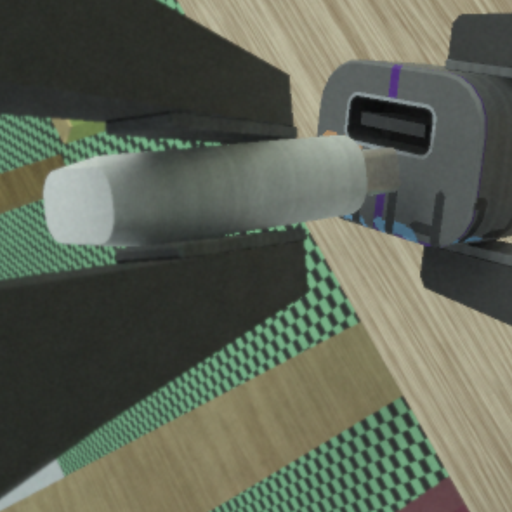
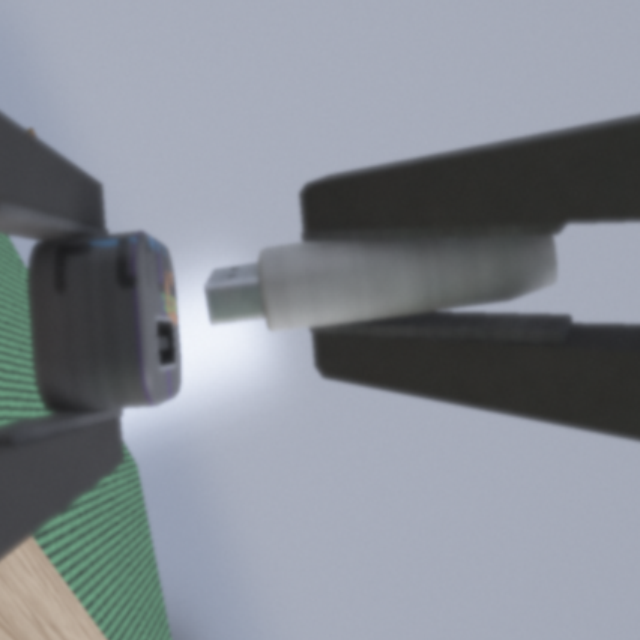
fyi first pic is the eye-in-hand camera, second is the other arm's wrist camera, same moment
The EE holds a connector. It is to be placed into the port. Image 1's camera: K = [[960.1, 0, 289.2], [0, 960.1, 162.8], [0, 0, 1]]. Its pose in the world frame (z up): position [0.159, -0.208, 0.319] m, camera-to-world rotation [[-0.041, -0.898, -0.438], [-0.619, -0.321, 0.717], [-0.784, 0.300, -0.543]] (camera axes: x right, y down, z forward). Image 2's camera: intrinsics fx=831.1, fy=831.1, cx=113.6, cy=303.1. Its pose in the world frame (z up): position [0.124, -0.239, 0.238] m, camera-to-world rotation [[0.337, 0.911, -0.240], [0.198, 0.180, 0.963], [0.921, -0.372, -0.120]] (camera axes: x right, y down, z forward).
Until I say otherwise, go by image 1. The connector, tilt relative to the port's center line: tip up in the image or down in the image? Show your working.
Tip at [357, 171]
30 mm back along its center line: [189, 192]
If it were straight, that would be at [188, 179]
The difference has a component of 12.6 px down in the image
At about 8.17 px/mm, that's 12.6 / 8.17 = 1.5 mm
Its tail end leans asin(1.5 / 30) = 3° that way, so its tip points up in the image
=> up
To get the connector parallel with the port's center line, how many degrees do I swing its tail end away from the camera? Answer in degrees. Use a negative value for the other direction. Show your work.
If it were straight, the connector would be seen about 43° from end-on
It's seen about 44° from end-on
Its tail end leans 44 - 43 = 1° away from the camera, so its tip points towards the camera
=> -1
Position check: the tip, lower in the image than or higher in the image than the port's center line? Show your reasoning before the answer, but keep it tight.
Tip at [357, 171], port at [388, 124]
Gap along the axis ≈ 7.8 mm
Pushed straight in, it lands at [393, 169]
Its miss has a component of 45.1 px down in the image
Scale that way ≈ 6.7 px/mm
Offset = 45.1 / 6.7 = 6.7 mm
=> lower
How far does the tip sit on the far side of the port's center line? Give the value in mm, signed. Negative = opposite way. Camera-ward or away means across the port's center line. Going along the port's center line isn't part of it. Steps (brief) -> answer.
Image 1: tip at [357, 171], port at [388, 124]
Image 2: tip at [211, 296], port at [166, 342]
Let g be the gap along the axis, d the offset away from image 1's camera, and s the offset downward in image 1
s ≈ 6.7 mm
In image 1 it looks 4.4 mm out along the axis: 0.66 g + 0.75 d - 0.03 s = 4.4
In image 2 it looks 7.3 mm out along the axis: 0.99 g + 0.16 d - 0.03 s = 7.3
Solving: g = 7.7 mm, d = -0.6 mm
=> -0.6
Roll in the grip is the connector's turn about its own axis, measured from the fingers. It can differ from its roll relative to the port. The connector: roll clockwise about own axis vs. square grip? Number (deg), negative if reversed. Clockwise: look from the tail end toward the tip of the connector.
3
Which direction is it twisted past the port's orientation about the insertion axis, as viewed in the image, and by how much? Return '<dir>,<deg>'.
counterclockwise,13
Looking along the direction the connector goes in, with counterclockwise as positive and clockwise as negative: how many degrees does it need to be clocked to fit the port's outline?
-13°
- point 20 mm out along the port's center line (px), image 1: [289, 124]
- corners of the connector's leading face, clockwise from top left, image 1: [317, 152], [397, 146], [401, 191], [321, 194]
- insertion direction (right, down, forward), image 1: [0.74, -0.03, 0.68]
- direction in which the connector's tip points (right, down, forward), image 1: [0.74, -0.08, 0.67]
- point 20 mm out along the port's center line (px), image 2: [298, 332]
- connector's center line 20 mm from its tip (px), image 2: [348, 276]
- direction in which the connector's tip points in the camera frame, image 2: [-0.96, 0.14, 0.23]
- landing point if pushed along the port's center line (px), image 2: [160, 300]
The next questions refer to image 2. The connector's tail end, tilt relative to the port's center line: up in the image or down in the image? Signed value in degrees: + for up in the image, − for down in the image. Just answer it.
3
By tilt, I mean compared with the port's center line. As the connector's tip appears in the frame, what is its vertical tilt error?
Tip tilted down
